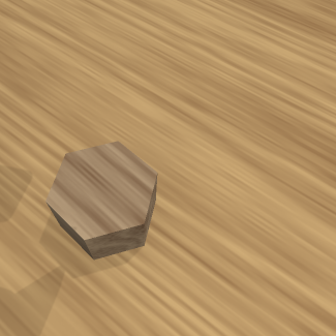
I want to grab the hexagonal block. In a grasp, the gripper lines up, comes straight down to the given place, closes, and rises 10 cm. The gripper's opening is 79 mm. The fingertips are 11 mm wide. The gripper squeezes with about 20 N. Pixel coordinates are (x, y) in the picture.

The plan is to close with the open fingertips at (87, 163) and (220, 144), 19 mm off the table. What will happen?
A finger hits the hexagonal block on the way in.
